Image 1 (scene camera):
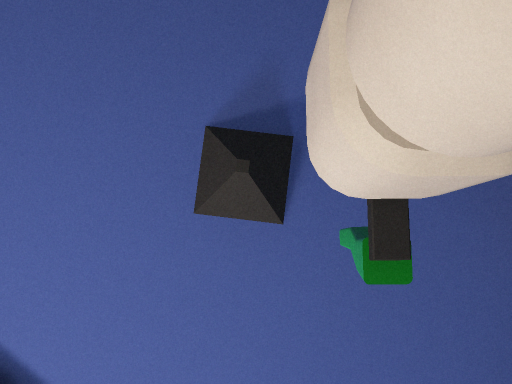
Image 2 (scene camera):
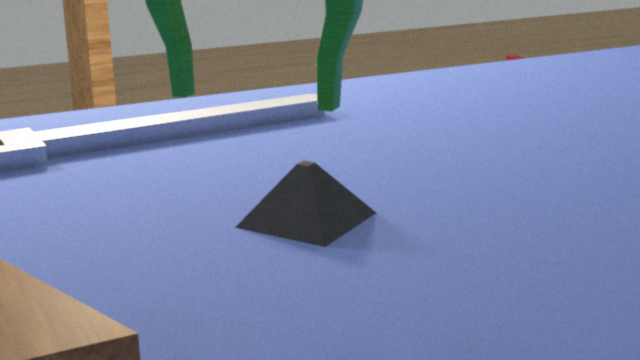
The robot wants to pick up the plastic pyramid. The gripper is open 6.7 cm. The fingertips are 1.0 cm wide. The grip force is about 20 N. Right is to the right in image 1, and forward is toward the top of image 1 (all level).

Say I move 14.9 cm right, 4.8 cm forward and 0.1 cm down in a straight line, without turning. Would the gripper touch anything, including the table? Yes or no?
No
